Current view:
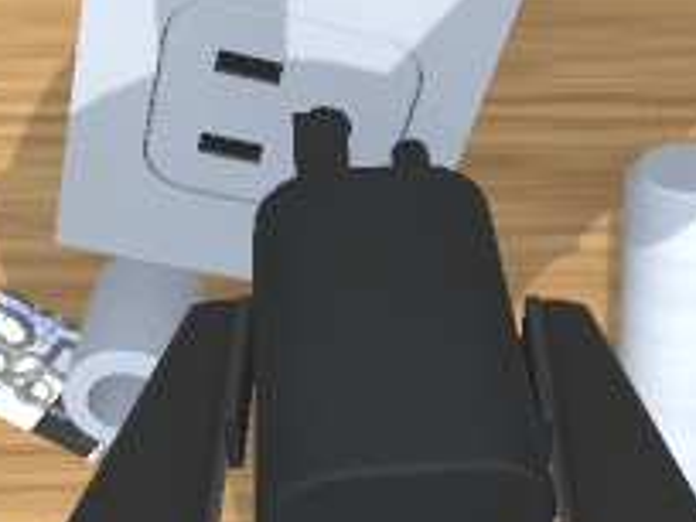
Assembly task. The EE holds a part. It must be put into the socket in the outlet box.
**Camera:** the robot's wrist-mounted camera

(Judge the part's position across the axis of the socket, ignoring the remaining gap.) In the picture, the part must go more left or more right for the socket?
More left
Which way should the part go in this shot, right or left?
It should go left.
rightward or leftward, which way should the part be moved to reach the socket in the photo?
leftward
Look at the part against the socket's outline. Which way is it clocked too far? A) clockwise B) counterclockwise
B
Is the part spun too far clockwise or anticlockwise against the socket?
anticlockwise
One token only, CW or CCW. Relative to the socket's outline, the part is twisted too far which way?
CCW
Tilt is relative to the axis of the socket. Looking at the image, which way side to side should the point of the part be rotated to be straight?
Right
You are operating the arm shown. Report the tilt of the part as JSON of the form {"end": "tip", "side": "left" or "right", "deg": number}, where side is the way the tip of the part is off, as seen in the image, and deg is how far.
{"end": "tip", "side": "left", "deg": 5}
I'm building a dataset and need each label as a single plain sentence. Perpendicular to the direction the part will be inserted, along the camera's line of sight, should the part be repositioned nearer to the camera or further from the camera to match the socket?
It should be repositioned nearer to the camera.
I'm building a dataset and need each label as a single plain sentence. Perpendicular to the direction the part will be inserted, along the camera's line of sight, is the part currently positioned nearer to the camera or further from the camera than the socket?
It is positioned further from the camera.
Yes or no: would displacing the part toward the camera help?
Yes
